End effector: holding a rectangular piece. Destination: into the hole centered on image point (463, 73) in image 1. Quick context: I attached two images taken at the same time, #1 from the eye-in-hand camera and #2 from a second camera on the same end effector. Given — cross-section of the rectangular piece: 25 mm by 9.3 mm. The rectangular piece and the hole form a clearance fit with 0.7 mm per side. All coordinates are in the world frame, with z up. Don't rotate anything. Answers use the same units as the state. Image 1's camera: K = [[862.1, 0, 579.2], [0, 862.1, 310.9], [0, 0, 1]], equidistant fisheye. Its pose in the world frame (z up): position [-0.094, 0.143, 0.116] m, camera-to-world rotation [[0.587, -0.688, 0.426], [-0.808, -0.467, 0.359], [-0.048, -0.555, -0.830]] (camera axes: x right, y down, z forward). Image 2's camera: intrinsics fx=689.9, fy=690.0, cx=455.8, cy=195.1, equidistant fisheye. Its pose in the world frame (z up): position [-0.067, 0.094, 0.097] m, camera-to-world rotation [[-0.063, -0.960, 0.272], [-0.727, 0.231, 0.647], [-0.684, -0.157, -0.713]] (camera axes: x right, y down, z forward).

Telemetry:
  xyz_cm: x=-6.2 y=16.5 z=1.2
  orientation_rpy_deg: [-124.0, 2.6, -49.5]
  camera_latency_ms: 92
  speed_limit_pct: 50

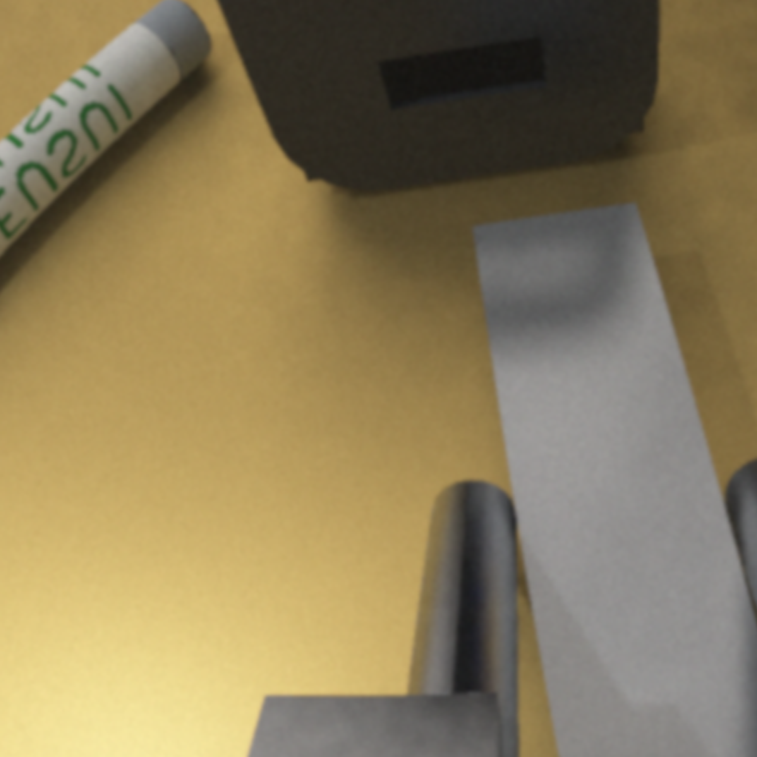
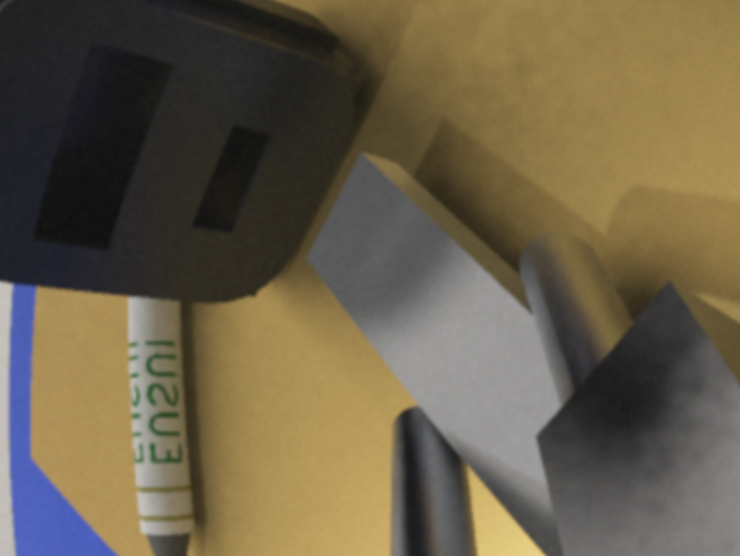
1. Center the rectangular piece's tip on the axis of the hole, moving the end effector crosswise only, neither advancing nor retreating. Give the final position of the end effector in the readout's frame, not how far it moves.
x=-7.0 y=17.3 z=2.6

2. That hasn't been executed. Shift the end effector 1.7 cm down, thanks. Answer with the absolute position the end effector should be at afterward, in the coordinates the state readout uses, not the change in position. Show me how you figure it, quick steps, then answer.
Now at x=-6.2 y=16.5 z=1.2
Move by x=0.0 y=0.0 z=-1.7
x: -6.2 + 0.0 = -6.2
y: 16.5 + 0.0 = 16.5
z: 1.2 - 1.7 = -0.5
=> x=-6.2 y=16.5 z=-0.5
